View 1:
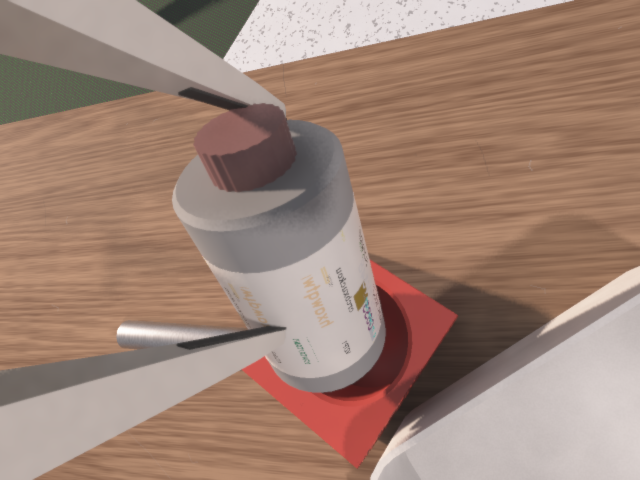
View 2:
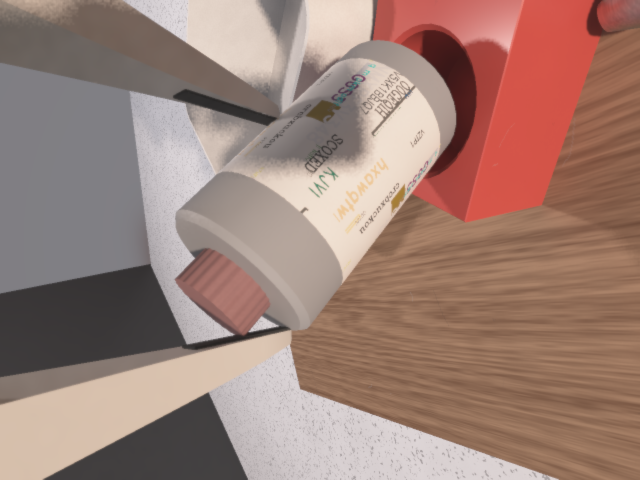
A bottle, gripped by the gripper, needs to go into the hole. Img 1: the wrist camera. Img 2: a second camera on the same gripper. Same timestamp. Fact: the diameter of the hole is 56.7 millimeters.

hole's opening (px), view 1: (345, 337)
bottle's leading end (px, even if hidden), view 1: (326, 337)
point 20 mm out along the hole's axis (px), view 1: (333, 339)
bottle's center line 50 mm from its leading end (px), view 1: (293, 260)
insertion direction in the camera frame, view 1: [0.31, 0.18, 0.93]
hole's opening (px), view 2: (416, 105)
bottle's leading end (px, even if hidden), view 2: (395, 103)
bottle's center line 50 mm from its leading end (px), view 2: (318, 187)
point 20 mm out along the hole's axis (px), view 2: (378, 107)
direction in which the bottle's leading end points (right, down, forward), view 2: [0.59, -0.70, 0.40]
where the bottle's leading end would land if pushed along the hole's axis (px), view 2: (424, 102)
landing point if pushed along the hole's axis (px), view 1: (336, 336)

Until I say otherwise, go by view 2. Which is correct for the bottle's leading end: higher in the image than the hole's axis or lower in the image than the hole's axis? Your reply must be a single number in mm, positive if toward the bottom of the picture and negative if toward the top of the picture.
-1.3

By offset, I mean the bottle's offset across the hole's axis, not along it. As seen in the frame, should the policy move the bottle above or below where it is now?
Below

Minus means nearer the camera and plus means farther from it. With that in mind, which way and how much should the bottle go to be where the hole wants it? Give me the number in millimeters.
+4.6 mm

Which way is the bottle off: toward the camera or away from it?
Toward the camera, 4.6 mm.

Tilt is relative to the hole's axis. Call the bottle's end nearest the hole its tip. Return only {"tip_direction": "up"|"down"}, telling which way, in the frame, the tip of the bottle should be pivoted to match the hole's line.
{"tip_direction": "down"}

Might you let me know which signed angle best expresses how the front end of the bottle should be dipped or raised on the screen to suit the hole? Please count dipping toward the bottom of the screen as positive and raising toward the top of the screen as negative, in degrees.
+32°

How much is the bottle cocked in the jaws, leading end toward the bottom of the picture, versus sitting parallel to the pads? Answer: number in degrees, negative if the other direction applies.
-44

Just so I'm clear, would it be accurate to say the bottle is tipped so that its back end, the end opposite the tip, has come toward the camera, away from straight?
Yes

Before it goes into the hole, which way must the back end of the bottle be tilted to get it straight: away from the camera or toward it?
The back end must be tilted 13° away from the camera.

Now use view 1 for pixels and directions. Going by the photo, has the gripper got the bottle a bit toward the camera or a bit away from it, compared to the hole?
A bit away from the camera, 4.6 mm.
